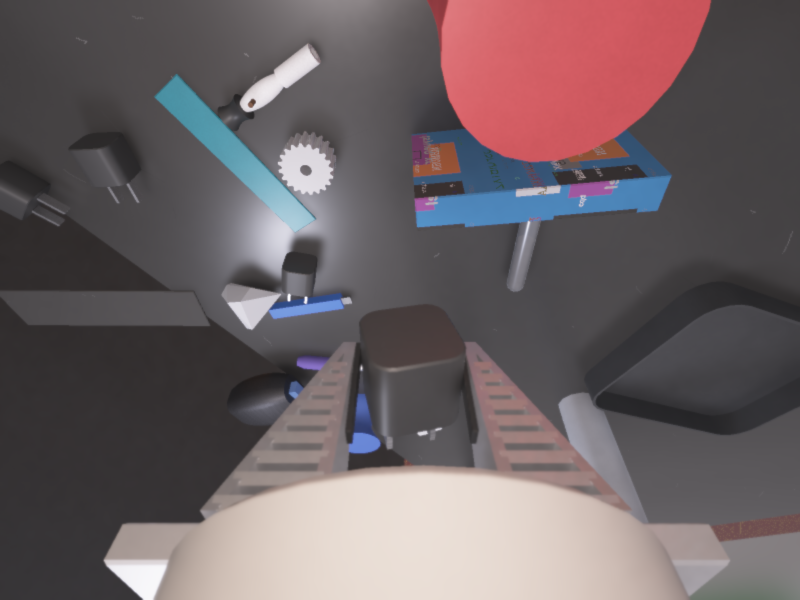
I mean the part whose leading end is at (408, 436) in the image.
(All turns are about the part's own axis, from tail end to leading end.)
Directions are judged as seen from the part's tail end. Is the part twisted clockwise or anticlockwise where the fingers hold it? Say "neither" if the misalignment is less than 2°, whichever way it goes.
Anticlockwise
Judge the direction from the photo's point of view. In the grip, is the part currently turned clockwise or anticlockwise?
Anticlockwise
